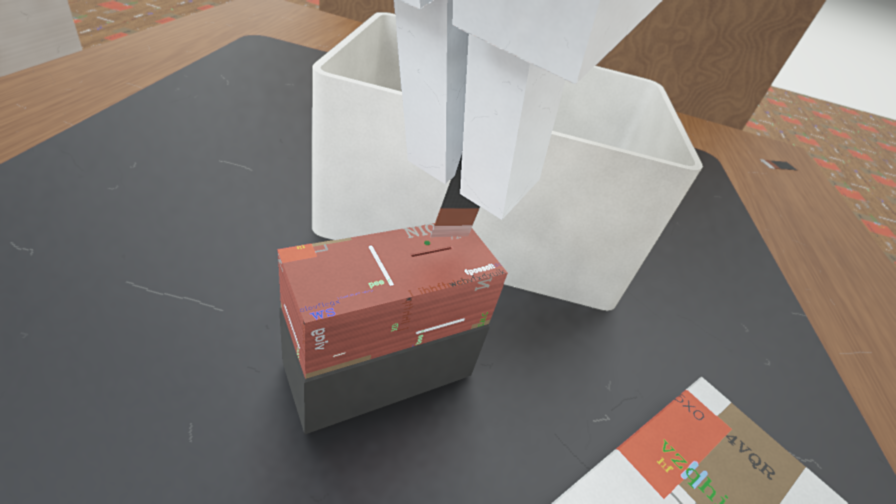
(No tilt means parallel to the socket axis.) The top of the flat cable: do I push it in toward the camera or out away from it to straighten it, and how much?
In toward the camera, 4.9 degrees

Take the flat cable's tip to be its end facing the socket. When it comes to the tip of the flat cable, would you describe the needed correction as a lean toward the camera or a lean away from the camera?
Away

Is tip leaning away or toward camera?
toward

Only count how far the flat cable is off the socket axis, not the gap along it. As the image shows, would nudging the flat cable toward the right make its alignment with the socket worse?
Yes

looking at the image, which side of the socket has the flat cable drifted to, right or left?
right

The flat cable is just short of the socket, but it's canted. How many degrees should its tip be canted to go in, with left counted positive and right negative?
-6.2°

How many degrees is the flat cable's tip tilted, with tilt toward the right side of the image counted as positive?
-6.2°

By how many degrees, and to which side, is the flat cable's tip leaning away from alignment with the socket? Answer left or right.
6.2 degrees, left

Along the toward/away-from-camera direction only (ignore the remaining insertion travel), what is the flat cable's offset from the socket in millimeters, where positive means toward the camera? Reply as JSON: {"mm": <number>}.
{"mm": -2.8}

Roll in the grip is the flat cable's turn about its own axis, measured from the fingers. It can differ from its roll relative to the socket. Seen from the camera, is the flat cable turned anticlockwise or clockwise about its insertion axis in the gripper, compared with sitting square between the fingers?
Clockwise
